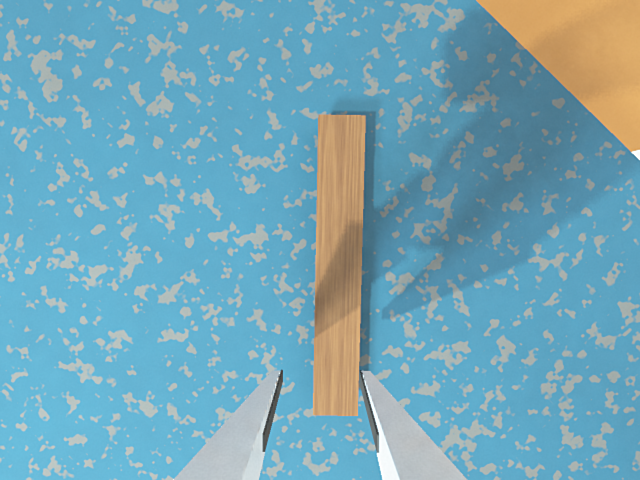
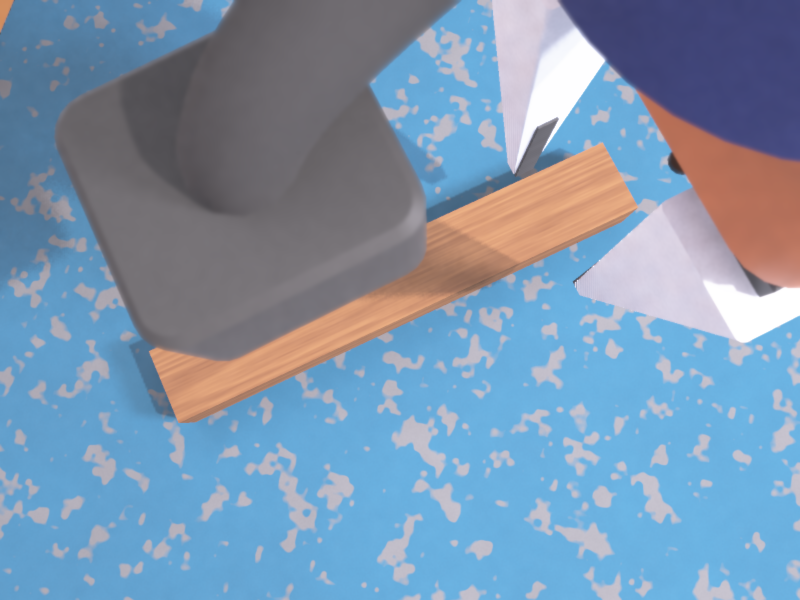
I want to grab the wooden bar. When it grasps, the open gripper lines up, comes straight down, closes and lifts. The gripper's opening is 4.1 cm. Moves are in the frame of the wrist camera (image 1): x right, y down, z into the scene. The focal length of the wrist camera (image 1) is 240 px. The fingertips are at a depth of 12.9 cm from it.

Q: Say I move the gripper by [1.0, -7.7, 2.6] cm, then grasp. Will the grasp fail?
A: No.

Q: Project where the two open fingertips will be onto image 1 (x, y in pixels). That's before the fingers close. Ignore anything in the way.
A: [304, 233] and [367, 233]

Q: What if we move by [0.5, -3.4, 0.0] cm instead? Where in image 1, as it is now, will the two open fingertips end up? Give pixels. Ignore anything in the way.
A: [293, 312] and [369, 313]

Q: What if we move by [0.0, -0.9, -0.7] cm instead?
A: [281, 366] and [362, 366]
